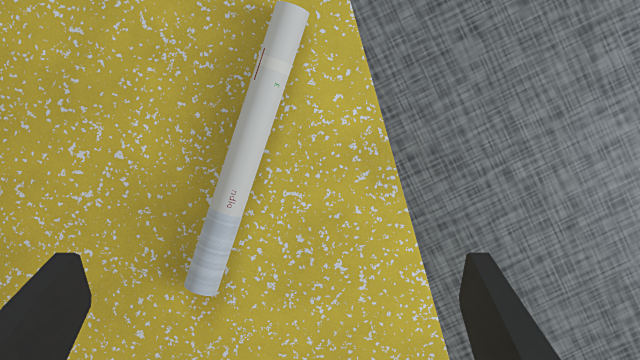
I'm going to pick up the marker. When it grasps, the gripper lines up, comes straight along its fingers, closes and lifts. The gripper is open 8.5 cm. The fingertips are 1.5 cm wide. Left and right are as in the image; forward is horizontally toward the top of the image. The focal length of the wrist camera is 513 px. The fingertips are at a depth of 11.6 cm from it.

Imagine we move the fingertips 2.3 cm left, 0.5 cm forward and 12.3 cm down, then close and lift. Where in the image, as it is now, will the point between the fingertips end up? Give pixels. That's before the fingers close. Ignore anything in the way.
(247, 192)

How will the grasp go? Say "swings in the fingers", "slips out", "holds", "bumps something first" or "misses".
slips out
